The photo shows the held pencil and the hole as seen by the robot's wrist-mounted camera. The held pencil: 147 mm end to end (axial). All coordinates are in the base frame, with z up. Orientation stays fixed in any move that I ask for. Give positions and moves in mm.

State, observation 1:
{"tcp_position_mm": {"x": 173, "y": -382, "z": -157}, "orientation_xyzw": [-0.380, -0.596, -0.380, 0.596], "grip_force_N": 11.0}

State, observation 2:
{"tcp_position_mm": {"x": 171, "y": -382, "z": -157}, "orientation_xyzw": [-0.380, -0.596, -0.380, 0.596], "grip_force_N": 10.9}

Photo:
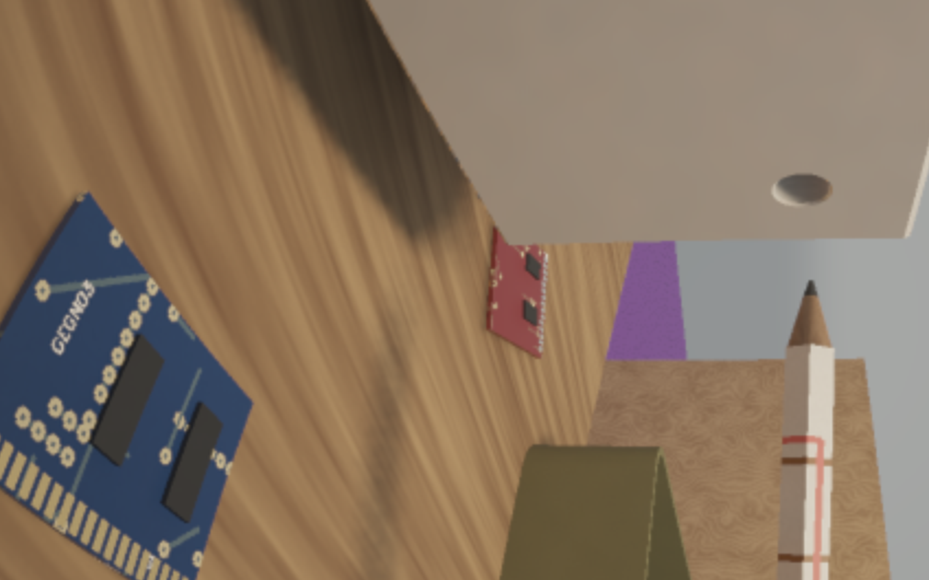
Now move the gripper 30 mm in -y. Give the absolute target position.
{"x": 171, "y": -412, "z": -157}
